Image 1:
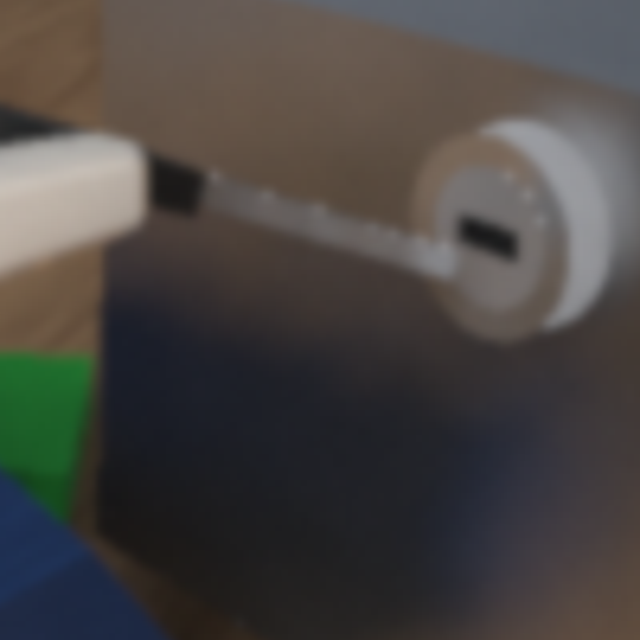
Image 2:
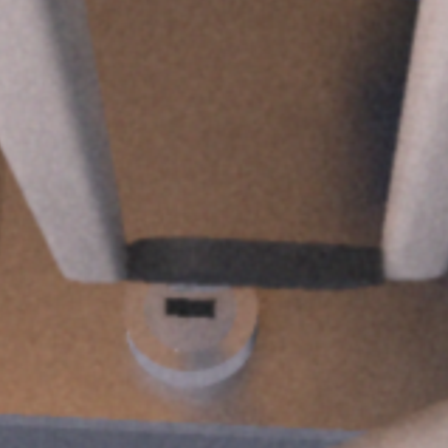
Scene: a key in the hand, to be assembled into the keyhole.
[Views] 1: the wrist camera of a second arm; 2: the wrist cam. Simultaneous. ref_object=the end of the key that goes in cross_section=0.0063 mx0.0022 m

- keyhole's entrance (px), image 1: (488, 237)
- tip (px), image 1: (449, 263)
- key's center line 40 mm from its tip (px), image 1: (38, 142)
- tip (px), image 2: (184, 283)
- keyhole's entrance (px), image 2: (190, 308)
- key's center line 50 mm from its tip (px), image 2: (266, 261)
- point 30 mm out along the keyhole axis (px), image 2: (178, 195)
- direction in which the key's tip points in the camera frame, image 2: [-0.19, -0.15, 0.97]
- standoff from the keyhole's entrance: 5.7 mm
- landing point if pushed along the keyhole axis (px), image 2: (186, 301)
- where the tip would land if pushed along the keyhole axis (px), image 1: (492, 249)
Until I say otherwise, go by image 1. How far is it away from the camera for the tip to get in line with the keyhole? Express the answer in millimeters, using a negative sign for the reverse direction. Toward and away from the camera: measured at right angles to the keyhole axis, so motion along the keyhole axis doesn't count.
0.1
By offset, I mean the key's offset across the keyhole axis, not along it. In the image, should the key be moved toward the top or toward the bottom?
Top
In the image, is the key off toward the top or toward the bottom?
Bottom
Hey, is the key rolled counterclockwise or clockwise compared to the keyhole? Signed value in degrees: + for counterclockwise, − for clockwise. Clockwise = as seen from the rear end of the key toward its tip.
3
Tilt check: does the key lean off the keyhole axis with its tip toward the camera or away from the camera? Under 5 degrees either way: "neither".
neither
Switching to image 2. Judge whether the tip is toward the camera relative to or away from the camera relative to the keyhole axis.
away
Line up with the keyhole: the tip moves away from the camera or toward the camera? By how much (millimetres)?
toward, 0.9 mm
